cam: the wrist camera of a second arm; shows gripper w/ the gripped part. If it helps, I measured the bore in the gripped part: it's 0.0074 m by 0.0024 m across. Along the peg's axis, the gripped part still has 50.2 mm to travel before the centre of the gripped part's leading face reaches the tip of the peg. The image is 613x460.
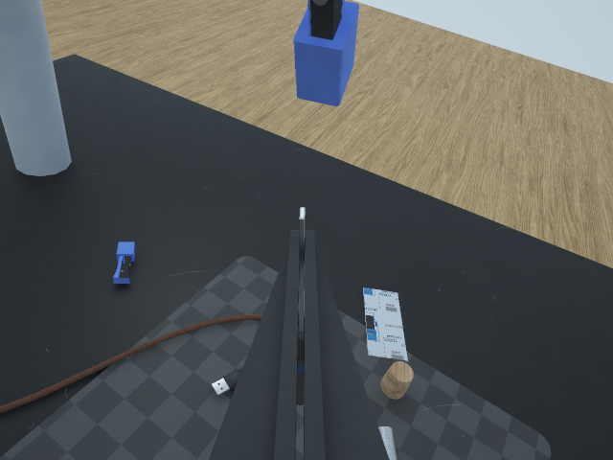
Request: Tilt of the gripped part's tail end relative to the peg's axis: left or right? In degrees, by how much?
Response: left, 1 deg

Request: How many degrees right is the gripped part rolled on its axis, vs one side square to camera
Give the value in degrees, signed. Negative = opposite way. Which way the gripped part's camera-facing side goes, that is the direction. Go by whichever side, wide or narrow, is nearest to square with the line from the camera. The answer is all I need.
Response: -15

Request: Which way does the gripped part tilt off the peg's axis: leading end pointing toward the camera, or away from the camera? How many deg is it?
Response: away, 22 deg

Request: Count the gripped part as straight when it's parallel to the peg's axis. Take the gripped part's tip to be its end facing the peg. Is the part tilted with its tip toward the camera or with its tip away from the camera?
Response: It's tilted 22° with its tip away from the camera.

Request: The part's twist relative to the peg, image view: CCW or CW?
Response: CW

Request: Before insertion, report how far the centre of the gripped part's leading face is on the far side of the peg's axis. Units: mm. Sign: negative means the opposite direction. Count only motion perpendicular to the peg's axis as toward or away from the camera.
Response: -2.2

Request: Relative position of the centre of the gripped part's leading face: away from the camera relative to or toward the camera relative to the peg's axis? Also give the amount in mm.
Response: toward, 2.2 mm
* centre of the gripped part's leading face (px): (325, 81)
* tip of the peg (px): (302, 212)
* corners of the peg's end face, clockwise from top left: (300, 206), (304, 207), (303, 218), (300, 217)
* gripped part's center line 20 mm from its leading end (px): (327, 19)
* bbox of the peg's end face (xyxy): [300, 206, 304, 218]
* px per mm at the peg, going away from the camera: 1.7
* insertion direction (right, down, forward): [-0.01, 0.75, 0.66]
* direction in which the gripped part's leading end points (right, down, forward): [0.02, 0.45, 0.89]
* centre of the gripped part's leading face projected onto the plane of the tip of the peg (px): (320, 216)
